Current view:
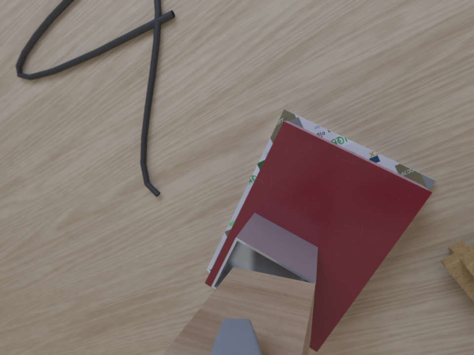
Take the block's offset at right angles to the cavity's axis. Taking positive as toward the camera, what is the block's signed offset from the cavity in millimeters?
-1.9 mm
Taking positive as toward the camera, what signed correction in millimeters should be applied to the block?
+1.9 mm
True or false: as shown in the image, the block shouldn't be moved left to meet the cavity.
False
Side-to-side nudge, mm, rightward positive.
-7.4 mm
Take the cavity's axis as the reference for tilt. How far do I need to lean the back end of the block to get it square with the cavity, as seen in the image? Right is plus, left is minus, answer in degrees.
4°
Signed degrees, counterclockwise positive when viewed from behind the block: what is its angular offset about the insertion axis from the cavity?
+24
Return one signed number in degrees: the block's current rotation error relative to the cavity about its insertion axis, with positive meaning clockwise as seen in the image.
-24
